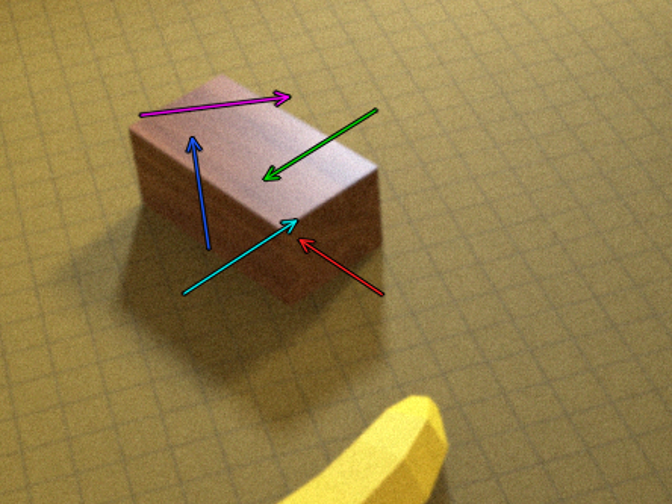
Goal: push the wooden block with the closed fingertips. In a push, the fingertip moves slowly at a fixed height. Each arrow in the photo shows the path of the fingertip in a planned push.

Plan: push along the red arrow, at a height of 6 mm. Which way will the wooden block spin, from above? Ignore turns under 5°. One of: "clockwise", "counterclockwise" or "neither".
neither
